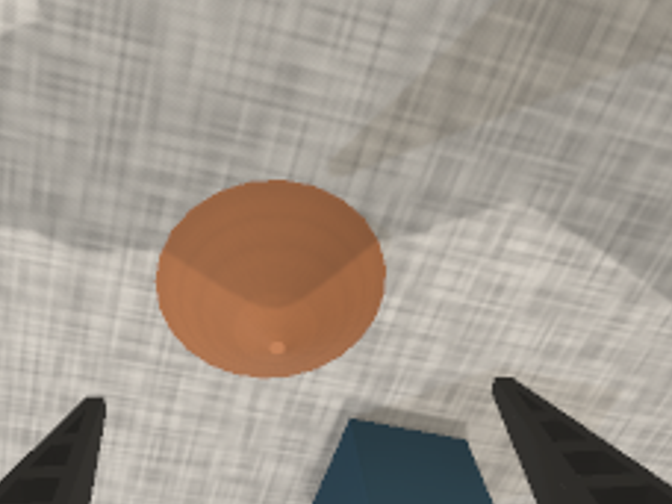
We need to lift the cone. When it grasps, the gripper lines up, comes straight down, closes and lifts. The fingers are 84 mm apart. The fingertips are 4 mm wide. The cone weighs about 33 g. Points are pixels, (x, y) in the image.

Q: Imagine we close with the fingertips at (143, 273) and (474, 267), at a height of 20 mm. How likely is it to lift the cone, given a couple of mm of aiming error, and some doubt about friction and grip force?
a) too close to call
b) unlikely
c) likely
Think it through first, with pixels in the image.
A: Way in: clear.
Between the pads: nothing. They close 3 mm short of it.
Answer: b
